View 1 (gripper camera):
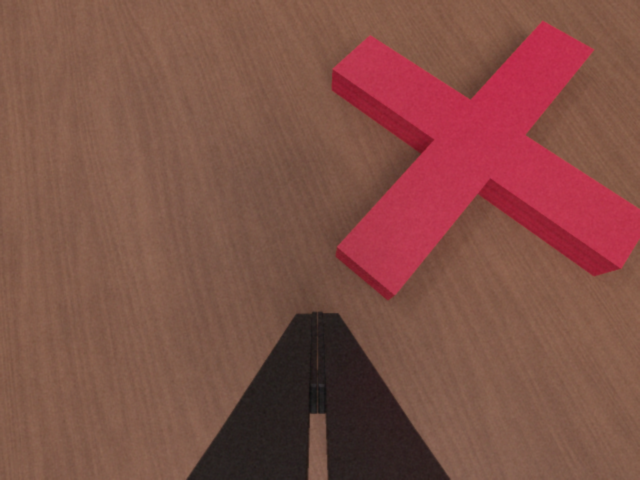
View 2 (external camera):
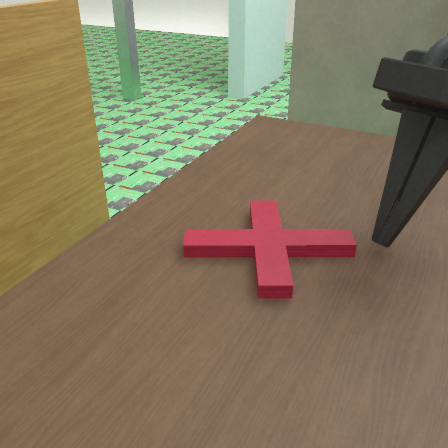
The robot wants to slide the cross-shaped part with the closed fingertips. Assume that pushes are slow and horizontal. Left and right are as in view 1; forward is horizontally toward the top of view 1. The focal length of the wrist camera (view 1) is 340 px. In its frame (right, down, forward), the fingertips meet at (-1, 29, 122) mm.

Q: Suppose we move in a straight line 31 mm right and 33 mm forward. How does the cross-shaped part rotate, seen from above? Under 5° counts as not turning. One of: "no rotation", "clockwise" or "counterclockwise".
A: no rotation

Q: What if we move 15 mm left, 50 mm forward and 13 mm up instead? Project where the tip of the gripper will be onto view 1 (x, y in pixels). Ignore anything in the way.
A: (276, 180)

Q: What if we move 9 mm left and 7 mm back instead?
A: (291, 340)

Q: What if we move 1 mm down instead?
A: (317, 322)
